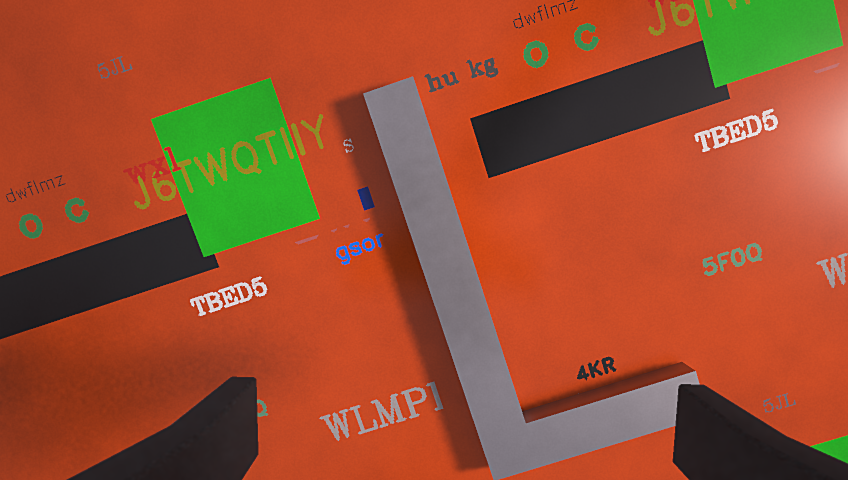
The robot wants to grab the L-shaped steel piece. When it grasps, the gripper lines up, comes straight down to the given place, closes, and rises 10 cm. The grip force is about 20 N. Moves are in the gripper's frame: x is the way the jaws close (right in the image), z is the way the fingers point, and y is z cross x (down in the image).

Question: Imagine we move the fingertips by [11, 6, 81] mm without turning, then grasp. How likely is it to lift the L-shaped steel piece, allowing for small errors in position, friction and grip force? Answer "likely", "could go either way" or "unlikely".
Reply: likely

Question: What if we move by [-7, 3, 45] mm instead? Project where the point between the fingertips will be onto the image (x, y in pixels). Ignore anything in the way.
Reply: [434, 361]

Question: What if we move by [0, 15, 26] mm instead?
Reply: [457, 424]
